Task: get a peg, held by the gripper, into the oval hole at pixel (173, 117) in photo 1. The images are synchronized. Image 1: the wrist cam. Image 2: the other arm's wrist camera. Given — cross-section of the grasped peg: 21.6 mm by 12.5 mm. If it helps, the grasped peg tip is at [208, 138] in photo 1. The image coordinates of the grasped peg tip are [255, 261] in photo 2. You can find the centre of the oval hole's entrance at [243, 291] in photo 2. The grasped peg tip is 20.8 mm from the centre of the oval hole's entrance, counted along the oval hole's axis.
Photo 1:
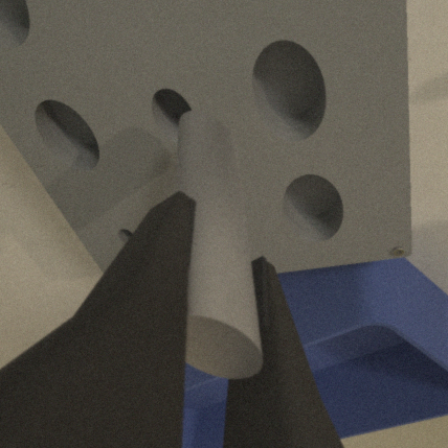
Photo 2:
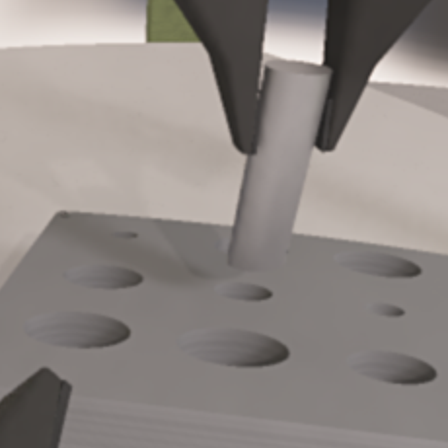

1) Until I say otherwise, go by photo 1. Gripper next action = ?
Swing the peg's tail end 4° to the left and 8° away from the viewer, pivoting on its tip. Turn it 26° clockwise, as seen from its tail end. Move the peg 11.7 mm to the left and 9.7 mm away from the viewer. Then guide it straight in.
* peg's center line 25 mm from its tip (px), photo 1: [210, 189]
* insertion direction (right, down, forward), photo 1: [0.03, -0.68, 0.74]
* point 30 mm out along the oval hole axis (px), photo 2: [250, 219]
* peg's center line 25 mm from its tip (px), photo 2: [269, 199]
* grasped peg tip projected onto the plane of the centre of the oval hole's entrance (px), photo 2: [250, 312]
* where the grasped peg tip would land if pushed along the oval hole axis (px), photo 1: [213, 98]
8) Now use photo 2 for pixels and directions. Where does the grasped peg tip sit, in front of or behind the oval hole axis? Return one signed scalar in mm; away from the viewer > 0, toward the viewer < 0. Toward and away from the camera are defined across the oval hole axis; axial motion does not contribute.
-14.8
